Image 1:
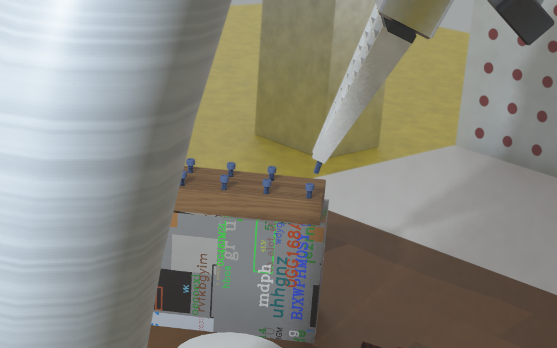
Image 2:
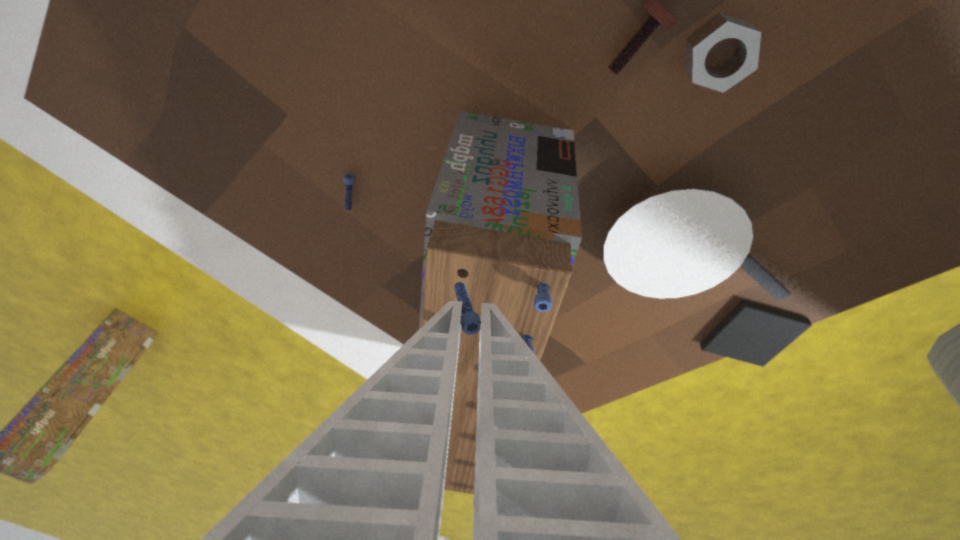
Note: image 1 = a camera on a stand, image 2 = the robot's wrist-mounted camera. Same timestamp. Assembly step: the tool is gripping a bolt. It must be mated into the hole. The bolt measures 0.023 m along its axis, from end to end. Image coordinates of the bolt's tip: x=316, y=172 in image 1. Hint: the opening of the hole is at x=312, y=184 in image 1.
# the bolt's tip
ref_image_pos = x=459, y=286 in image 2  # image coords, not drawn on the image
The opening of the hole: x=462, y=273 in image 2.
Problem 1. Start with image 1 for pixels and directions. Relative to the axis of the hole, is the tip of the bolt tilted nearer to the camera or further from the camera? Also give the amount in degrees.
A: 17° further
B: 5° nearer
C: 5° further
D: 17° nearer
A
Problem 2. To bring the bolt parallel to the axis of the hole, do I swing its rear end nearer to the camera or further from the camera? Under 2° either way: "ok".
Further
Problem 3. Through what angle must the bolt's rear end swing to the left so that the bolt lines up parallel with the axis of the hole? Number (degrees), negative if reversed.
12
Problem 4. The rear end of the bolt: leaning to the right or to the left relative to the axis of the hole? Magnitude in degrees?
12° right
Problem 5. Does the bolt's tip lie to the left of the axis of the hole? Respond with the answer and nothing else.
No
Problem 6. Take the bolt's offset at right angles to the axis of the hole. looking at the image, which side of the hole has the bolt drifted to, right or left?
right
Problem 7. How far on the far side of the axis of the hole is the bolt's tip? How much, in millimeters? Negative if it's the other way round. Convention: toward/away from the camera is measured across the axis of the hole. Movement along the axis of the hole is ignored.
0
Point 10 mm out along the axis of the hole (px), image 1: x=313, y=170
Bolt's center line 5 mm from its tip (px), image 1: x=318, y=167
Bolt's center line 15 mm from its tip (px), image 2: x=467, y=311
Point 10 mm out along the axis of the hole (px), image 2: x=458, y=292
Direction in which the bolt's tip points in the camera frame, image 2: [-0.20, -0.51, 0.84]
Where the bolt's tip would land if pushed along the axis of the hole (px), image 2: x=462, y=269
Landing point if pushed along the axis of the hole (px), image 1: x=315, y=184
